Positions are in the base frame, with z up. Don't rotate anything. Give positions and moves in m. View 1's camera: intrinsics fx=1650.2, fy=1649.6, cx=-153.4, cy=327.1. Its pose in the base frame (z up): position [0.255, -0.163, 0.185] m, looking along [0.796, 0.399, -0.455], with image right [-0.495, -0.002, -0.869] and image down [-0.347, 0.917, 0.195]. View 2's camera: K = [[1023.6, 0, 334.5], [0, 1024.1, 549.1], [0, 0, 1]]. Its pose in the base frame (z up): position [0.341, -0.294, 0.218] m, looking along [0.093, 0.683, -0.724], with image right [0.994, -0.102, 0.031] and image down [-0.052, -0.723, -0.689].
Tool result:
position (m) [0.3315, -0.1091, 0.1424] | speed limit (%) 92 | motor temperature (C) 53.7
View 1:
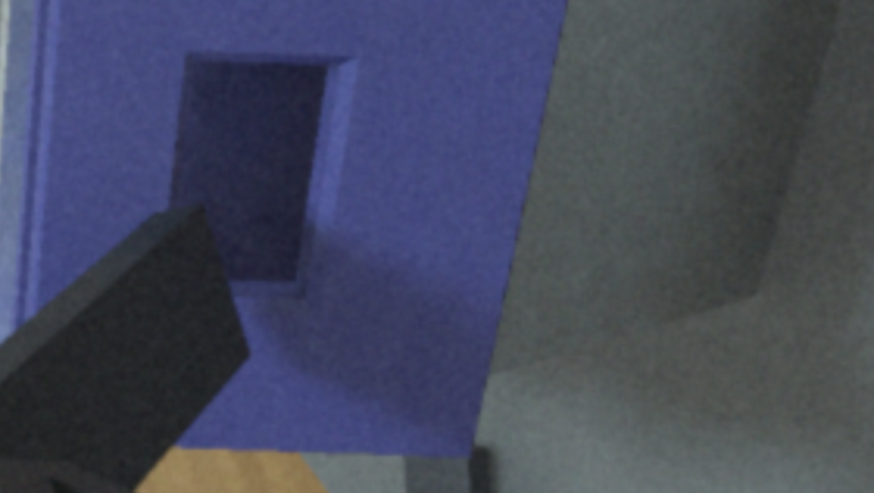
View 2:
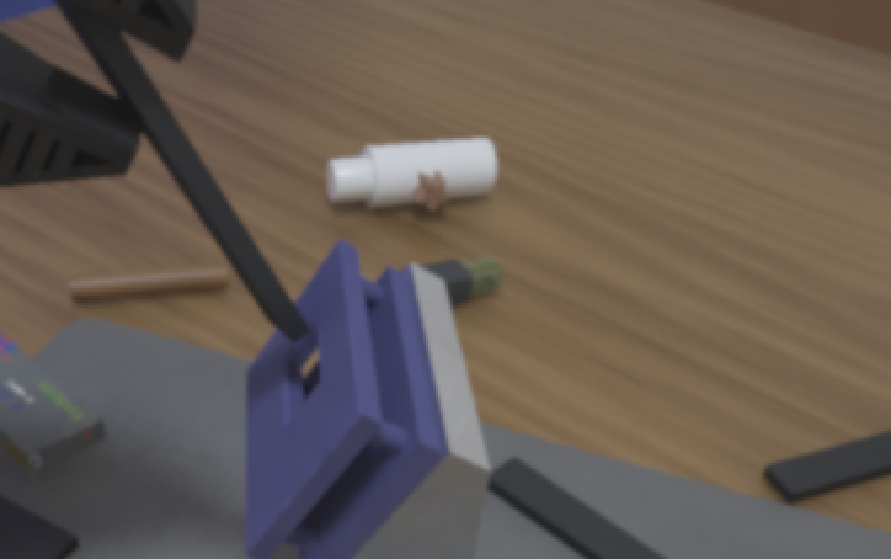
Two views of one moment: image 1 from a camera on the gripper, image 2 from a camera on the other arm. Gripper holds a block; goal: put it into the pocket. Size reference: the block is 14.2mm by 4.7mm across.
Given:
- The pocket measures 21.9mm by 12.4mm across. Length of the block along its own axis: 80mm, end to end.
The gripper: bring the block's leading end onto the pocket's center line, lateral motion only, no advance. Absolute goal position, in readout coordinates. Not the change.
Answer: [0.3290, -0.1160, 0.1388]
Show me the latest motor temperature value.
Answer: 53.7 C
